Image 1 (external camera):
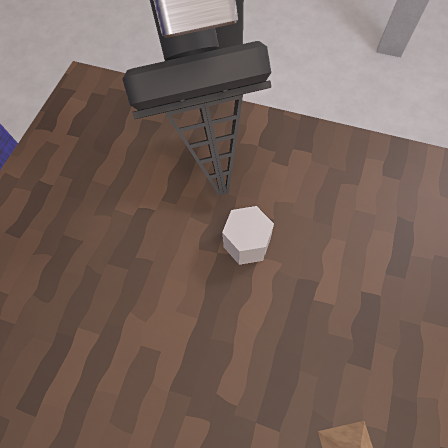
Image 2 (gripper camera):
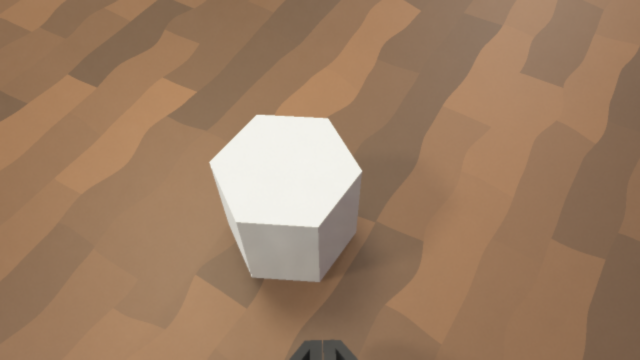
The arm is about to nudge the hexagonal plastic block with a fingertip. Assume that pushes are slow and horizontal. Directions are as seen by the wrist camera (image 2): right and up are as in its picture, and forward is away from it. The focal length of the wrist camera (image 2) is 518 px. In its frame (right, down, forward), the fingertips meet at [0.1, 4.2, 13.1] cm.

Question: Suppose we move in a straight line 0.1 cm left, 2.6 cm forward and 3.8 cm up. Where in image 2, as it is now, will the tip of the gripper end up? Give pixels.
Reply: [320, 194]

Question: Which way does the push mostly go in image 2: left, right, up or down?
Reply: up

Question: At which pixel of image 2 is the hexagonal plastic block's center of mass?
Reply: [288, 200]

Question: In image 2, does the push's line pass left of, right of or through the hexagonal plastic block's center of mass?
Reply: Right of it

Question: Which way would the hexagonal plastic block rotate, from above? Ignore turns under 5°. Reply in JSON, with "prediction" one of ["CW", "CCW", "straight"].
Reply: {"prediction": "CCW"}
